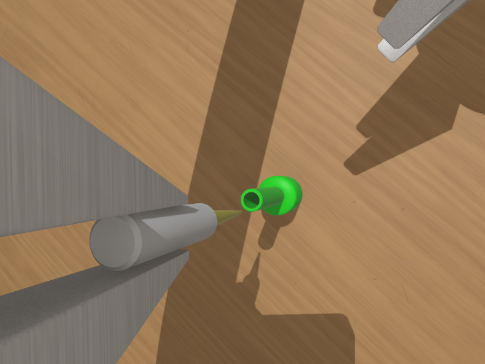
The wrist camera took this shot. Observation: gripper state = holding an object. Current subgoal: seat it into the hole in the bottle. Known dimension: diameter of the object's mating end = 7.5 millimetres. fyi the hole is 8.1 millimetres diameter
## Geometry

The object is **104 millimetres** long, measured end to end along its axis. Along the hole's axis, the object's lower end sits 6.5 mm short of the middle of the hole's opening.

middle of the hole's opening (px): (251, 200)
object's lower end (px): (240, 212)
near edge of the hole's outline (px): (259, 198)
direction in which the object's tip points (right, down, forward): [0.25, 0.02, 0.97]
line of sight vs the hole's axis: 16.2 deg
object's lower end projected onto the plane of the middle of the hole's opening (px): (244, 210)

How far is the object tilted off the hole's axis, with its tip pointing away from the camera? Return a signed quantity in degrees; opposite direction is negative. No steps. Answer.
3.3

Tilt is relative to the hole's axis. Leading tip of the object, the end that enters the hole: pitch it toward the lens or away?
Toward the lens

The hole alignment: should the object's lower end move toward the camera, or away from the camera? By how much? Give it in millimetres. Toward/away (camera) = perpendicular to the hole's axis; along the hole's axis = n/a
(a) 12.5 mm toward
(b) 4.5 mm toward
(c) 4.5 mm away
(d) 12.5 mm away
b

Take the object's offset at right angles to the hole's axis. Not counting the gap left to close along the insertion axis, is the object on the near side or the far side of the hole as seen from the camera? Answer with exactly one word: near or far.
far
